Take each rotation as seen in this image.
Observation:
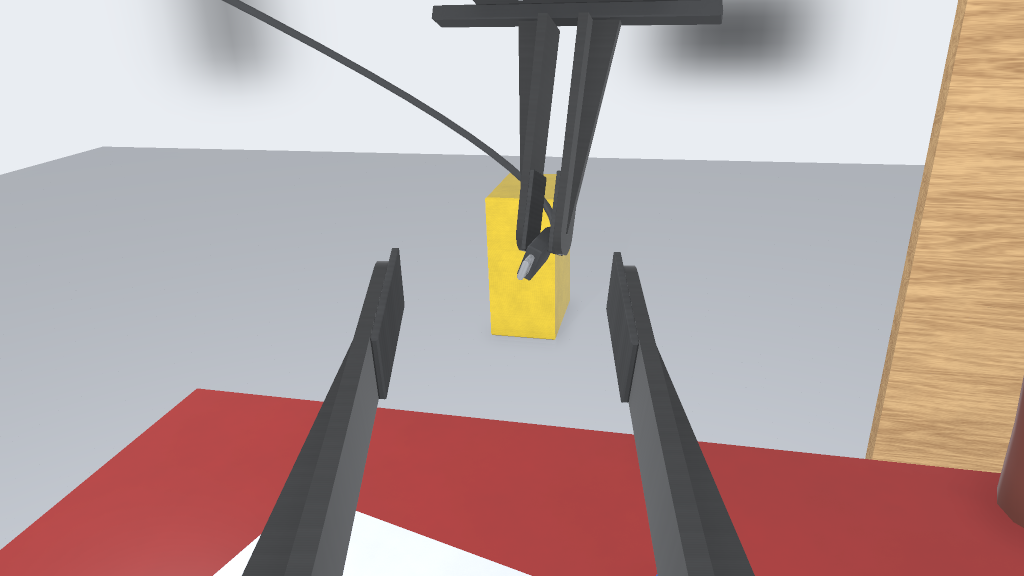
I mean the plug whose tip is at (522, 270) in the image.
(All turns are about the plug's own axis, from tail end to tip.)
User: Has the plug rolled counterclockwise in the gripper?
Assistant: no

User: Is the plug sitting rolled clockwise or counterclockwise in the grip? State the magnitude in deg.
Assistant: clockwise, 23°
